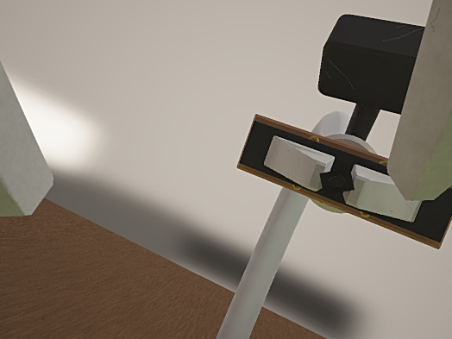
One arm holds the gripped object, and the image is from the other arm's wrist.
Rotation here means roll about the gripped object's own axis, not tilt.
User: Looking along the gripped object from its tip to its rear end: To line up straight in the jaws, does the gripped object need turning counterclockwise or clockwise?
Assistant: clockwise
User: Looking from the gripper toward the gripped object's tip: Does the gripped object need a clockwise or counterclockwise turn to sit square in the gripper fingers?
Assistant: counterclockwise
